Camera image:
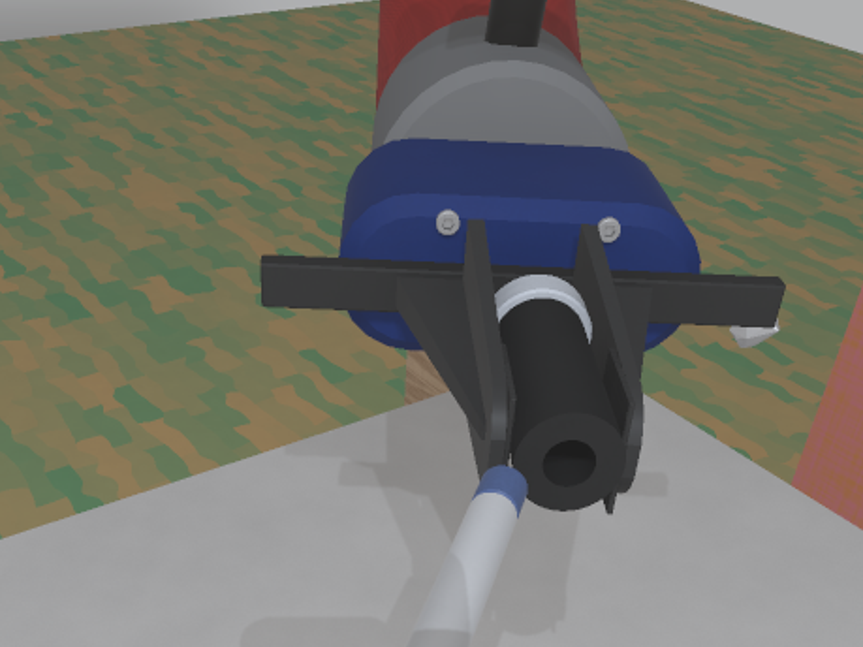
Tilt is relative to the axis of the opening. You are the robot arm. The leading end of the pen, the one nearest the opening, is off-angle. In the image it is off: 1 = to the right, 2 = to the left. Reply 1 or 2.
1
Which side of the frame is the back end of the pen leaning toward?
Left
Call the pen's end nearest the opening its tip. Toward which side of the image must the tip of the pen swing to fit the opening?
Left
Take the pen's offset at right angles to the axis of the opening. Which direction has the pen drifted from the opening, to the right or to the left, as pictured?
It has drifted to the left.
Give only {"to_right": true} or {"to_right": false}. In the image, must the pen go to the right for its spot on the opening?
{"to_right": true}
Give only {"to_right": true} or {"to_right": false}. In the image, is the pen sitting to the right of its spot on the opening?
{"to_right": false}
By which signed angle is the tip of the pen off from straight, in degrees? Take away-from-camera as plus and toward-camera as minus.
+5°
